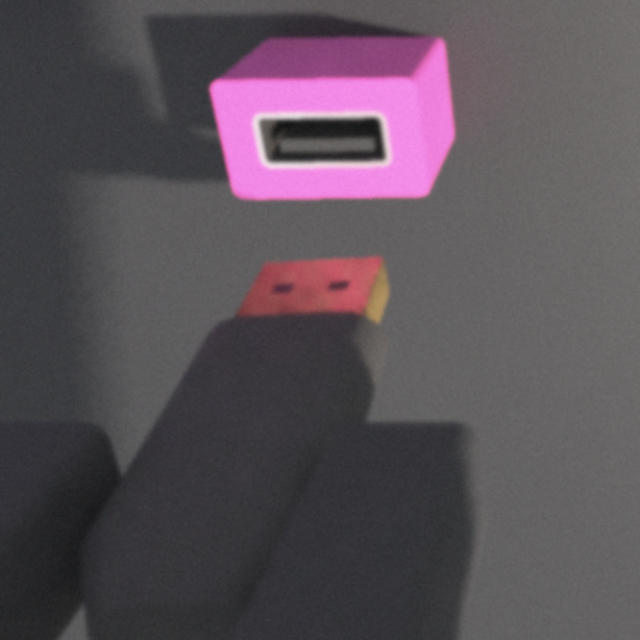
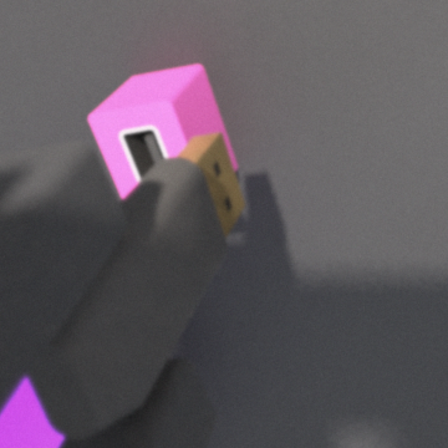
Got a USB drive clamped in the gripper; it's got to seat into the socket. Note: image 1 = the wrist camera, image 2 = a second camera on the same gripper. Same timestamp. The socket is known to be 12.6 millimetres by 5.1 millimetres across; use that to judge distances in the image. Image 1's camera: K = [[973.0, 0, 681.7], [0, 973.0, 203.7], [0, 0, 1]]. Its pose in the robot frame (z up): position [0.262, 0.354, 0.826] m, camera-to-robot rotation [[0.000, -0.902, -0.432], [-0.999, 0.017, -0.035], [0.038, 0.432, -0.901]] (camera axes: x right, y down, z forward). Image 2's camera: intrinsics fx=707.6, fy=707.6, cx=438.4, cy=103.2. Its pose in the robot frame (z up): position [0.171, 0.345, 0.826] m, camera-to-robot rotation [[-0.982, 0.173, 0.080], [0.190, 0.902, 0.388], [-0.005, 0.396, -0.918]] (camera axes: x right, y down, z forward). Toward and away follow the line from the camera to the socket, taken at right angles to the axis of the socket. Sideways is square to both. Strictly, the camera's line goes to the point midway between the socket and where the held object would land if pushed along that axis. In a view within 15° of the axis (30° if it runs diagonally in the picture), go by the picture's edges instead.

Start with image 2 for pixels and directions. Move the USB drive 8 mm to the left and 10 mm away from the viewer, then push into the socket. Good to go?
Not yet. Tilt the USB drive's rear end 3 degrees to the right and 3 degrees away from the viewer, pivoting on its tip. Then make that move, and guide it straight in.
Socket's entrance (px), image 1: (323, 140)
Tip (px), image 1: (327, 277)
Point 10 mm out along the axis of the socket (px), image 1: (292, 179)
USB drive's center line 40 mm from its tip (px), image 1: (196, 577)
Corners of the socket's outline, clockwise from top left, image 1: (257, 118), (380, 116), (387, 161), (266, 163)
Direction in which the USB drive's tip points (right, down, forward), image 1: [-0.11, -0.43, 0.90]
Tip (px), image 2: (219, 171)
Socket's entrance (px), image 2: (152, 167)
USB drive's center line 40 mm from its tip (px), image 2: (84, 358)
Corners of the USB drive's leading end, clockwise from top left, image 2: (192, 136), (222, 131), (246, 205), (216, 210)
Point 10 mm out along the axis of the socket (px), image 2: (125, 201)
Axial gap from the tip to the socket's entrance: 6 mm
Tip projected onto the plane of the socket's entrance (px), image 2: (231, 151)
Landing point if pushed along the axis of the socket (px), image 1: (344, 249)
